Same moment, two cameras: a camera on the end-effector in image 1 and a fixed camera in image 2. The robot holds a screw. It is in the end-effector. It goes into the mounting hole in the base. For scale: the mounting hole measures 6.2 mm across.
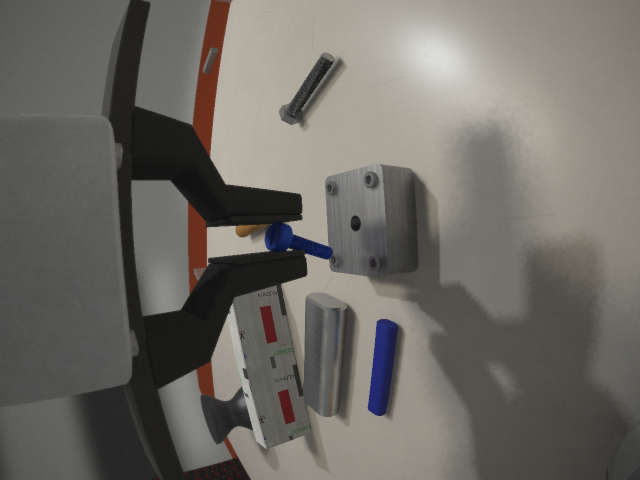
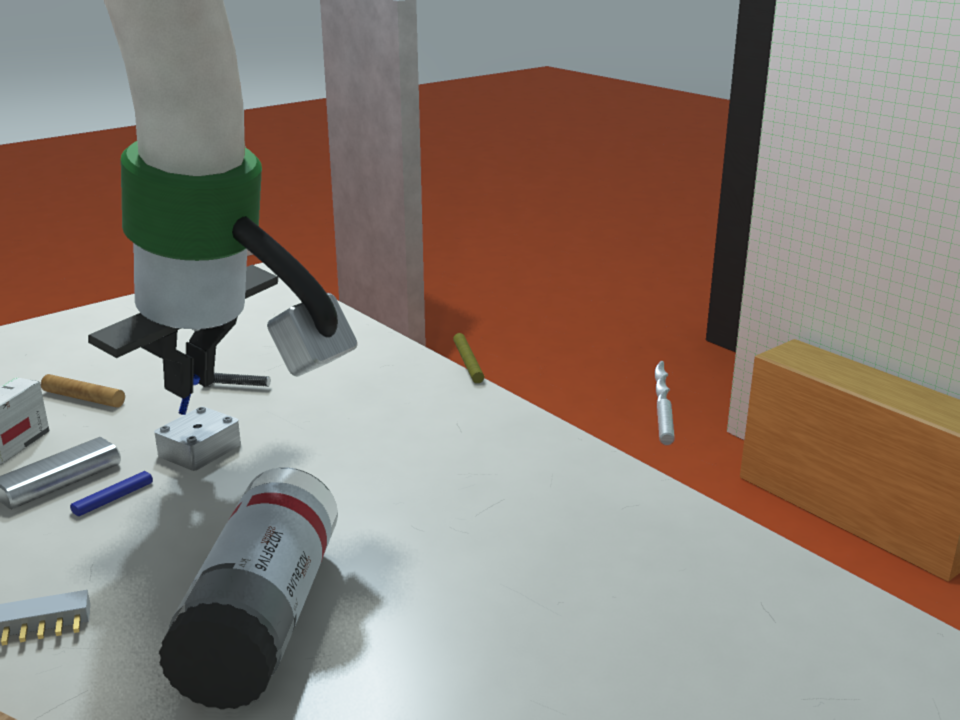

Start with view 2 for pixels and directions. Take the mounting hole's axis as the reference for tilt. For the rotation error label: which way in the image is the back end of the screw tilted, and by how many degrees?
Right, 20°
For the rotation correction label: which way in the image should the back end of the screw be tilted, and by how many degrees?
Left, 20°
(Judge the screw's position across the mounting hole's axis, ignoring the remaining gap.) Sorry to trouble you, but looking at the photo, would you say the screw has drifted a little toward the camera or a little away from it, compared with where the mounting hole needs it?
toward
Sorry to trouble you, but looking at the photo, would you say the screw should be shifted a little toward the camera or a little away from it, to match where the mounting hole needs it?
away
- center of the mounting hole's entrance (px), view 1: [355, 223]
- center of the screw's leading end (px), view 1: [328, 253]
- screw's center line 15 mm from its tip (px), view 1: [297, 243]
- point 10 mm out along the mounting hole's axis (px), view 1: [334, 224]
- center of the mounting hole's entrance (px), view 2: [197, 426]
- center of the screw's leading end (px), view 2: [182, 413]
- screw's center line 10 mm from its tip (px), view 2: [185, 398]
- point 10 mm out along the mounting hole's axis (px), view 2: [195, 412]
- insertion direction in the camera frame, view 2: [0.00, 0.91, 0.42]
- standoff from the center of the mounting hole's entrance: 14 mm
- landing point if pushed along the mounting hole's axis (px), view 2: [184, 432]
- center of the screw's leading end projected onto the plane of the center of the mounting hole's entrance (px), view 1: [356, 250]
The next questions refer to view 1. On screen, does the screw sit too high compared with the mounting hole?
No
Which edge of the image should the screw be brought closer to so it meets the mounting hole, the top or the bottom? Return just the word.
top
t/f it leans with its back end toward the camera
true
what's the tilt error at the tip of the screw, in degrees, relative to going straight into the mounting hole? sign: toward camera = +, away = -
-11°
